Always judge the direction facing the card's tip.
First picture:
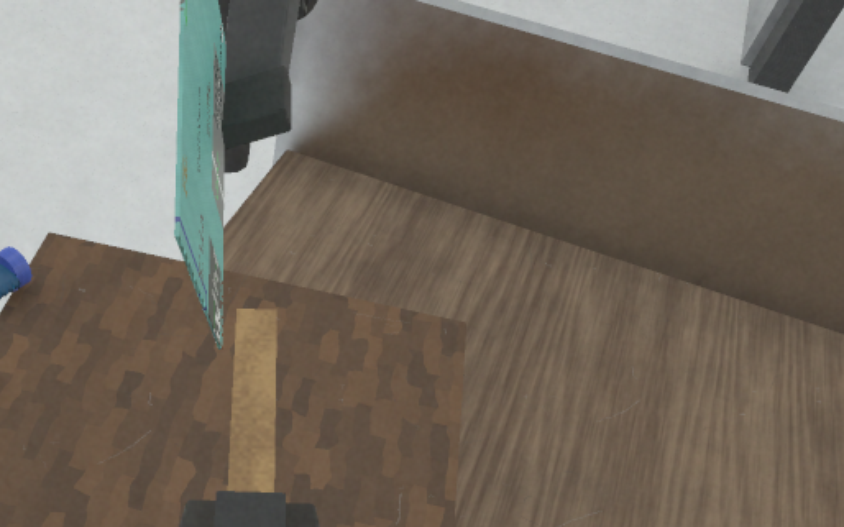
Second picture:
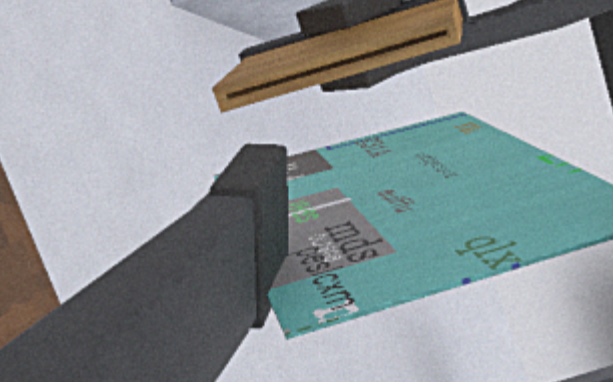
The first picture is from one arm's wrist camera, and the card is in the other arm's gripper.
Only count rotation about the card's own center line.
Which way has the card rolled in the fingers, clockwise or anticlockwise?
Clockwise

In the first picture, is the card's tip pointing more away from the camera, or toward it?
Toward
